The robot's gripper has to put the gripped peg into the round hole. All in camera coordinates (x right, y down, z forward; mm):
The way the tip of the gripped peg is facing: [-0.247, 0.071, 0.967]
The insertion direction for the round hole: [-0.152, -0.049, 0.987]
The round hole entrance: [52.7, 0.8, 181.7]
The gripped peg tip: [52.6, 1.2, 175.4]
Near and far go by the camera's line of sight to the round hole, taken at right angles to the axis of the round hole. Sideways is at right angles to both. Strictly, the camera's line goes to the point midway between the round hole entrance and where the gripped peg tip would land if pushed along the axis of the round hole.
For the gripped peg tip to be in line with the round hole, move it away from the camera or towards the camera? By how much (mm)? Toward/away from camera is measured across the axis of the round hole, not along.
1 mm away
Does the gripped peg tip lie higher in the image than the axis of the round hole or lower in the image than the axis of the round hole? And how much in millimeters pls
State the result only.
0 mm
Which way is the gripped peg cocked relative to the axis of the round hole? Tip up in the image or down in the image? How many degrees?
7° down
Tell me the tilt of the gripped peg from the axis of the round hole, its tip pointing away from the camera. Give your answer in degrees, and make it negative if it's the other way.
-5
